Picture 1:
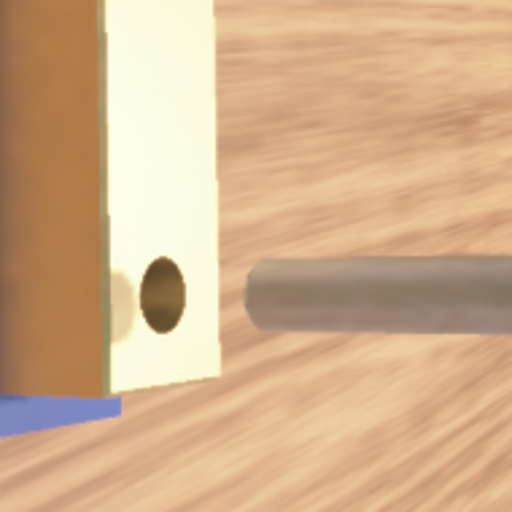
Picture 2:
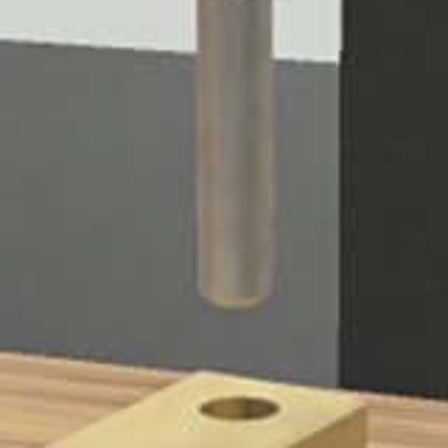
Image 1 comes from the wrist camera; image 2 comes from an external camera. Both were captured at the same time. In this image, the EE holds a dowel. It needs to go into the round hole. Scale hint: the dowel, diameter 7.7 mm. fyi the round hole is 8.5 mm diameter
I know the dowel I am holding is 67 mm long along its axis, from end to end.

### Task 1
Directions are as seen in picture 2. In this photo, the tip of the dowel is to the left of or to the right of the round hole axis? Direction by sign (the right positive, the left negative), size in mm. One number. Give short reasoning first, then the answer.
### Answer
Leading end at (235,300), round hole at (239,408)
Gap along the axis ≈ 11.7 mm
Pushed straight in, it lands at (236,408)
Its miss has a component of 3.4 px to the left
Scale that way ≈ 9.57 px/mm
Offset = 3.4 / 9.57 = 0.4 mm
=> -0.4

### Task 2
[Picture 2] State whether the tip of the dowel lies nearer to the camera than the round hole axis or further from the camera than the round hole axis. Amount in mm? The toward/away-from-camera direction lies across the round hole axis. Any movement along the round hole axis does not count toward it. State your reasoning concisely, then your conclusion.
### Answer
Picture 2: leading end at (235,300), round hole at (239,408)
Picture 1: leading end at (256,294), round hole at (163,295)
Let g be the gap along the axis, d the offset away from picture 2's camera, and s the offset to the right in picture 2
s ≈ -0.4 mm
In picture 2 it looks 11.2 mm out along the axis: 0.95 g + 0.3 d = 11.2
In picture 1 it looks 0.0 mm across the axis (down is positive): 0.84 d + 0.54 s = 0.0
Solving: g = 11.7 mm, d = 0.3 mm
=> Further, 0.3 mm
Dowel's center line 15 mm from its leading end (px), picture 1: (383,294)
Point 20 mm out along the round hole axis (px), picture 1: (323,295)
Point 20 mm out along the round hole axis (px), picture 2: (238,222)
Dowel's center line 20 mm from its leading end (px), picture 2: (234,109)
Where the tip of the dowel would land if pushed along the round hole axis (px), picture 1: (165,294)

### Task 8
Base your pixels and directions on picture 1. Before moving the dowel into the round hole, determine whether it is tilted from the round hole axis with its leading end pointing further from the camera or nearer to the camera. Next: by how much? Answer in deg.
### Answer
0°
